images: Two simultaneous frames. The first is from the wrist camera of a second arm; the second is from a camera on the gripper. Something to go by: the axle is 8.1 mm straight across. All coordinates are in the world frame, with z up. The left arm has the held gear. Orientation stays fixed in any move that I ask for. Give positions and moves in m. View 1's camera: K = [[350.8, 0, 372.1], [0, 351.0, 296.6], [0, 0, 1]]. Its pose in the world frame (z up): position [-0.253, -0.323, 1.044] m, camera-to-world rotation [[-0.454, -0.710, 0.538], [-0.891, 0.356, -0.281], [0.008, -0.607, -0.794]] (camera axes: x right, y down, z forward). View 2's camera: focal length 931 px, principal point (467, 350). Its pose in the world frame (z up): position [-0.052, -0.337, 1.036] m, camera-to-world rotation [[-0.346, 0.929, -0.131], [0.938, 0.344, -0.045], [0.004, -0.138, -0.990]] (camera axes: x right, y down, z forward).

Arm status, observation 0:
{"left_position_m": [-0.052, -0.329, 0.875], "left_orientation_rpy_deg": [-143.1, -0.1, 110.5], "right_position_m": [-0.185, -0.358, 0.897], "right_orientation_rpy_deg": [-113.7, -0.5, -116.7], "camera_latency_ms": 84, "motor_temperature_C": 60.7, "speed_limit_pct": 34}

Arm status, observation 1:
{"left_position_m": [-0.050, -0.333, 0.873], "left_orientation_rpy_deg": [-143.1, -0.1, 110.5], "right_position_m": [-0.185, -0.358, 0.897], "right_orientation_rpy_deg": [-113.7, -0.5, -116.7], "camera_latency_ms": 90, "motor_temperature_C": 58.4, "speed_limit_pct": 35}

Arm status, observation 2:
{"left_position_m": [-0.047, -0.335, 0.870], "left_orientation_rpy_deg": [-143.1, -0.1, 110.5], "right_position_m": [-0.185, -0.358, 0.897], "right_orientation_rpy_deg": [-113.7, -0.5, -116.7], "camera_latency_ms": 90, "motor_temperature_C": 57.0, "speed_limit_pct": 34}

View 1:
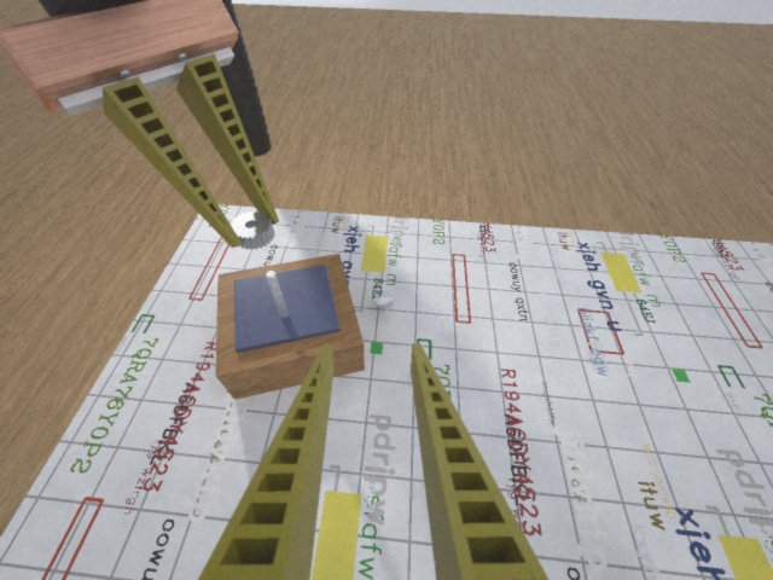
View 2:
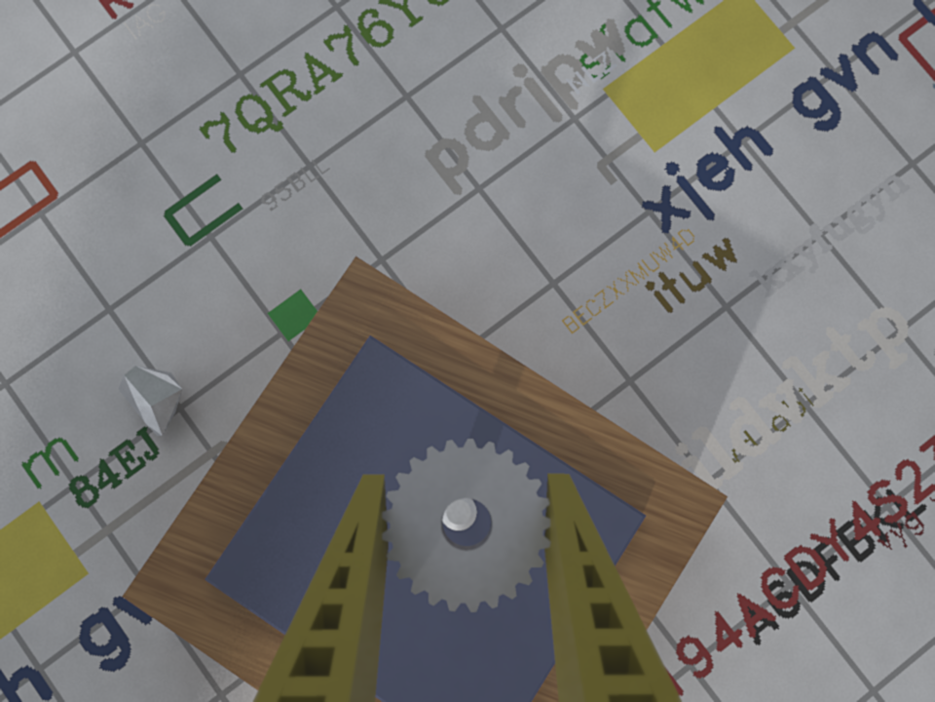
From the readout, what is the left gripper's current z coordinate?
0.870
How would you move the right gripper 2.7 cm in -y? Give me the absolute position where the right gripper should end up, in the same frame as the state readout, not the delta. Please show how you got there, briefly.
Now at [-0.185, -0.358, 0.897]
Move by [0.000, -0.027, 0.000]
x: -0.185 + 0.000 = -0.185
y: -0.358 - 0.027 = -0.385
z: 0.897 + 0.000 = 0.897
So: [-0.185, -0.385, 0.897]
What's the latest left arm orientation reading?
[-143.1, -0.1, 110.5]
